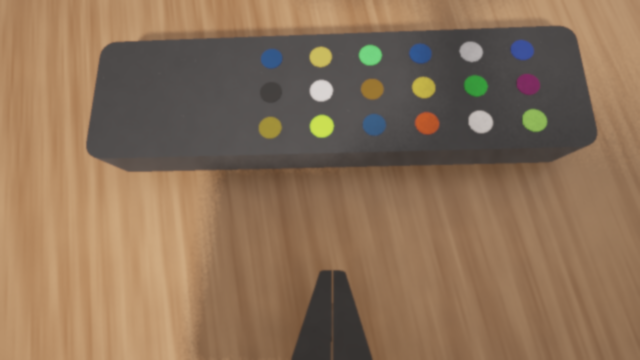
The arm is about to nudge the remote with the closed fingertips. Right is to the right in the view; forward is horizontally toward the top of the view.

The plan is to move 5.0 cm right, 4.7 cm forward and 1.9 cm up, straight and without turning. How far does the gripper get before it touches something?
All the way

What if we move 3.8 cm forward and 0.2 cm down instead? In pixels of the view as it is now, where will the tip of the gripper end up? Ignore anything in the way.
[331, 155]

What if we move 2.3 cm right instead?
[410, 276]
